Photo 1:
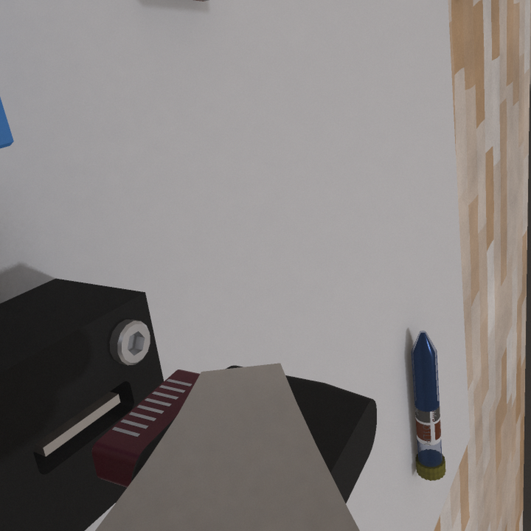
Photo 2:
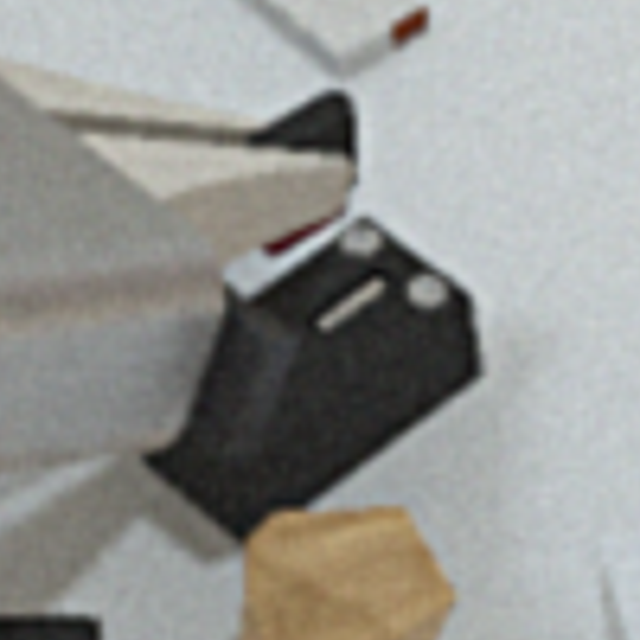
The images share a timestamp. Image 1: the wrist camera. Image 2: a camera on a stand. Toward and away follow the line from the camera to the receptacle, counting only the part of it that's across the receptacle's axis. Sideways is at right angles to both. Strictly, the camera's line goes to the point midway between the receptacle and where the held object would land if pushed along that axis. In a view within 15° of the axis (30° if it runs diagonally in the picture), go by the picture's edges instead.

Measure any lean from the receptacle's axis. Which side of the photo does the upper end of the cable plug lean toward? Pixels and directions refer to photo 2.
The right.
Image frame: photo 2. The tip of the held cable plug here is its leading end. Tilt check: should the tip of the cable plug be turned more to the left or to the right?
right
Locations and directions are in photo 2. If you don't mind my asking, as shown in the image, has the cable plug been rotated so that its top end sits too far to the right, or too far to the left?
Its top end sits 6° too far to the right.
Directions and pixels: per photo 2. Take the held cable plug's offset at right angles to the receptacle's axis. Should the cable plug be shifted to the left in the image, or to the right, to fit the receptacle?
It should be shifted to the right.
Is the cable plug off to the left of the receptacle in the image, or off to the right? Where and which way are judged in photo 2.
It's off to the left.
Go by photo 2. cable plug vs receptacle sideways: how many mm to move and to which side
5.8 mm, right
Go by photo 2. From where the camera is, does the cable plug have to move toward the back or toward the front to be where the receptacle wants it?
front
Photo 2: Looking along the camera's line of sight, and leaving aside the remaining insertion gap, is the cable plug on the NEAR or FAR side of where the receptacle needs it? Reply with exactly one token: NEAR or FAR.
FAR
